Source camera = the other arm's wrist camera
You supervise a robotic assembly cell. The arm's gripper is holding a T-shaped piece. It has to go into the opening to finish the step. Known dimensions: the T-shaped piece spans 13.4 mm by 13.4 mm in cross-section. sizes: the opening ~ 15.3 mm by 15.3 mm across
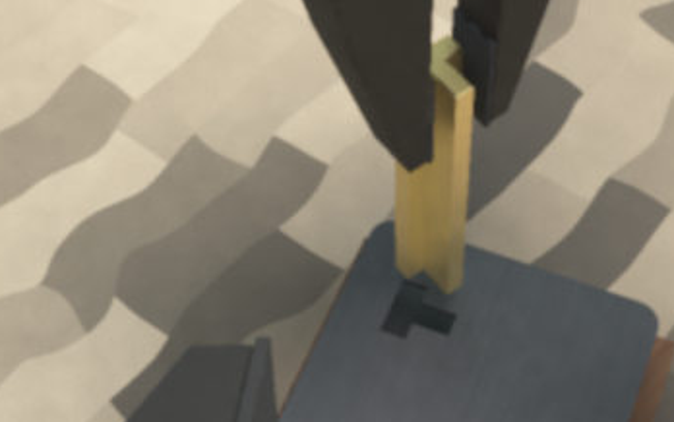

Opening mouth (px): (422, 314)
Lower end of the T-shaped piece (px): (436, 271)
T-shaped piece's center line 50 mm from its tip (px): (440, 143)
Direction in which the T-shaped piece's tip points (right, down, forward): [-0.02, 0.57, 0.82]
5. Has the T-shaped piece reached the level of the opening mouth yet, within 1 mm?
No
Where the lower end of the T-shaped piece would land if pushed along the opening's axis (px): (434, 289)
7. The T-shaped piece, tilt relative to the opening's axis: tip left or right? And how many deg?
Right, 2°
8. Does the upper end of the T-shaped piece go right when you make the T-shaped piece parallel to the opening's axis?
Yes
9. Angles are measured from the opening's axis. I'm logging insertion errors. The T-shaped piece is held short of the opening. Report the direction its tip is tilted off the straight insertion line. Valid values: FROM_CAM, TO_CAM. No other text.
FROM_CAM
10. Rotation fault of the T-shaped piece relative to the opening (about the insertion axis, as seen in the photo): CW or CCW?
CW
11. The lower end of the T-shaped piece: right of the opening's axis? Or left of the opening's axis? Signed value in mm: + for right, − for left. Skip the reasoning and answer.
2.3
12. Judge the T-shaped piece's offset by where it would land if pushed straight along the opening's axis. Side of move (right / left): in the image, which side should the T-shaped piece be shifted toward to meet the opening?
Left
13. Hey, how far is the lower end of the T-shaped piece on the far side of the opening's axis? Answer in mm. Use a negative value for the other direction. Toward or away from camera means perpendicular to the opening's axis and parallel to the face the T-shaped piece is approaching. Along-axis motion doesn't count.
7.4
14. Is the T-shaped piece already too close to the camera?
No
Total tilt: 3°
